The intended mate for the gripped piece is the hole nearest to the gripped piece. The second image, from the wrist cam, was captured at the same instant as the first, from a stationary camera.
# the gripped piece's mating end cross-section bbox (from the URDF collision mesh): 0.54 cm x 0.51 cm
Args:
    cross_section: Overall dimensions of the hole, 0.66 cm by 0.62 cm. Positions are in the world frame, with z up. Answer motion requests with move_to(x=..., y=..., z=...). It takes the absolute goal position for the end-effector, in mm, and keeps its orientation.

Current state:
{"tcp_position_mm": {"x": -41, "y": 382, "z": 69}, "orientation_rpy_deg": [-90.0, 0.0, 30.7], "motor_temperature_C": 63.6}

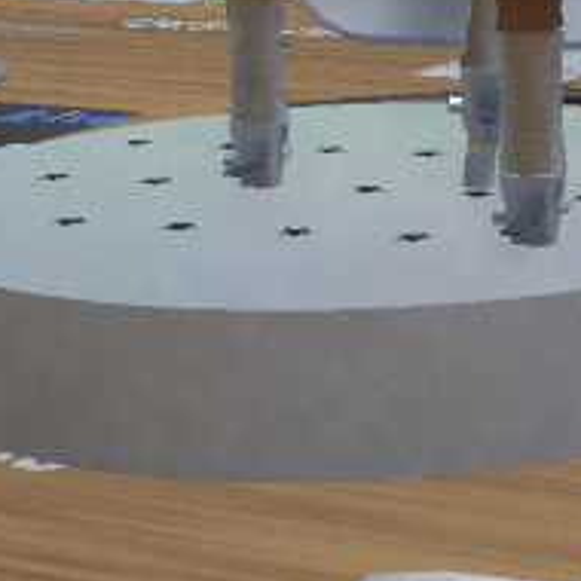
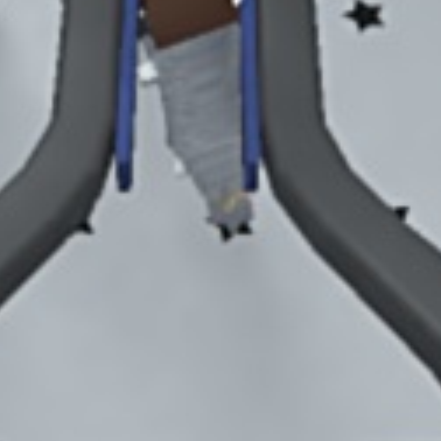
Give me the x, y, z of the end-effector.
{"x": -41, "y": 382, "z": 69}
